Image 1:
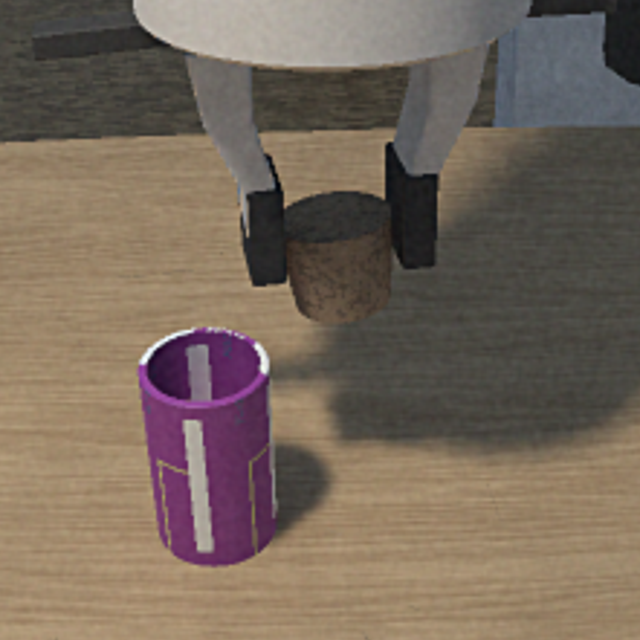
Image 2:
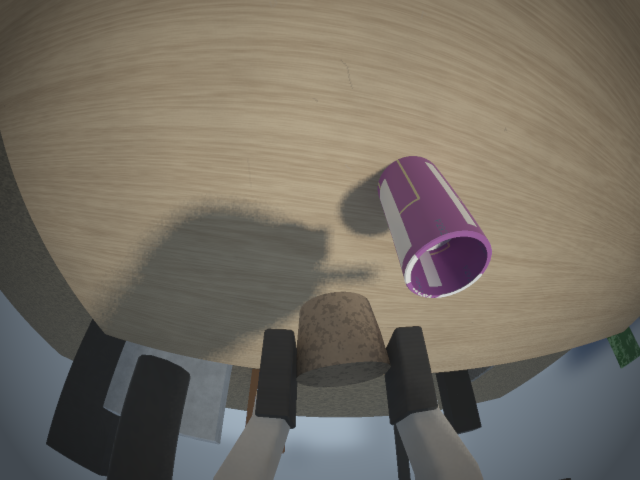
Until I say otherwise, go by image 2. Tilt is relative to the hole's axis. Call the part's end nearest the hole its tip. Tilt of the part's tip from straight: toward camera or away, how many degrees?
Toward, 7°
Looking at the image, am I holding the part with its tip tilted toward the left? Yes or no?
Yes
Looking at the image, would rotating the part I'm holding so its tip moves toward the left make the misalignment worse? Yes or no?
Yes
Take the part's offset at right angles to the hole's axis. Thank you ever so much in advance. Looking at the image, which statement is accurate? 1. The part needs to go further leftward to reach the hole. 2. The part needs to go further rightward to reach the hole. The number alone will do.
2
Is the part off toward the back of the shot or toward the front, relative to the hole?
Toward the back
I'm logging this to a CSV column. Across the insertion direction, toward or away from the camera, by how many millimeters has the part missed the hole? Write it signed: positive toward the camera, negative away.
-3
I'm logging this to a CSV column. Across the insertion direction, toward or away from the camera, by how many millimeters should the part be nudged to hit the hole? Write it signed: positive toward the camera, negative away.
3
